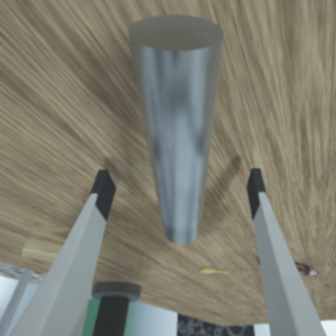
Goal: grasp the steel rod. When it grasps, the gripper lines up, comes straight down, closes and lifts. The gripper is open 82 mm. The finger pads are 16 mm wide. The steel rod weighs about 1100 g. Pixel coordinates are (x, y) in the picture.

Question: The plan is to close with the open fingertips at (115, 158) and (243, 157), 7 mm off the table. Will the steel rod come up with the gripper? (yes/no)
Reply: yes
